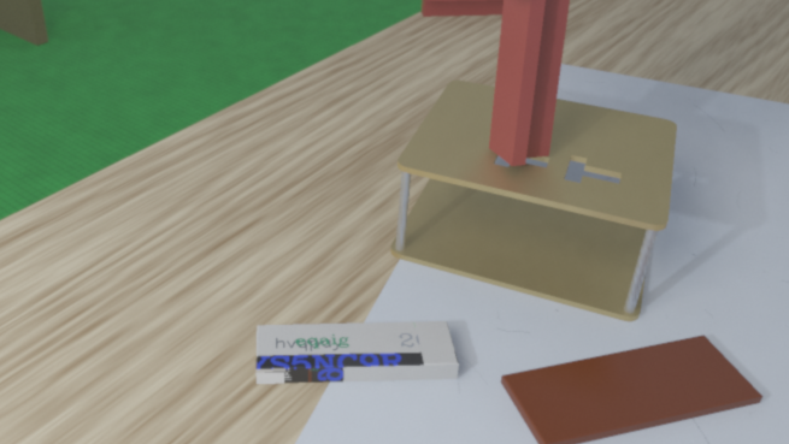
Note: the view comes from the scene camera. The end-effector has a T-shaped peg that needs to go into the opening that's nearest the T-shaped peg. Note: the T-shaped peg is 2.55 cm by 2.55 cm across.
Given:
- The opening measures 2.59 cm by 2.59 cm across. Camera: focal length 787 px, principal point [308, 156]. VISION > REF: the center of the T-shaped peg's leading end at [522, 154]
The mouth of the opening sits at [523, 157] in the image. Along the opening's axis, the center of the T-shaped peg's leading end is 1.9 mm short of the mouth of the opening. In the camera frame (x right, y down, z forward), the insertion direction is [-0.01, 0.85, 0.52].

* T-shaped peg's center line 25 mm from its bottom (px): [527, 109]
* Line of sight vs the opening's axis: 60°
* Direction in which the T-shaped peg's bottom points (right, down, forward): [-0.01, 0.92, 0.38]
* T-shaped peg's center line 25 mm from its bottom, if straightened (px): [529, 112]
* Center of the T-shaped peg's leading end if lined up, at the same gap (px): [523, 154]
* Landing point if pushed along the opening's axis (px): [521, 157]
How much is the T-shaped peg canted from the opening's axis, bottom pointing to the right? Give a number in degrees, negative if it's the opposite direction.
3
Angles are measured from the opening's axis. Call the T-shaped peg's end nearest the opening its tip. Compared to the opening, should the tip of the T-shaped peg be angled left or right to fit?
Left.
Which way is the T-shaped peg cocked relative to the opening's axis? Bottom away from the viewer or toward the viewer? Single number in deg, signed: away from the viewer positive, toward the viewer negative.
-8
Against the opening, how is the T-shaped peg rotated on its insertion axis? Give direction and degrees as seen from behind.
Anticlockwise 39°
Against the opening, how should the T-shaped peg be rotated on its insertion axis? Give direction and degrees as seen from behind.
Clockwise 39°
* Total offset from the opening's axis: 0.10 cm
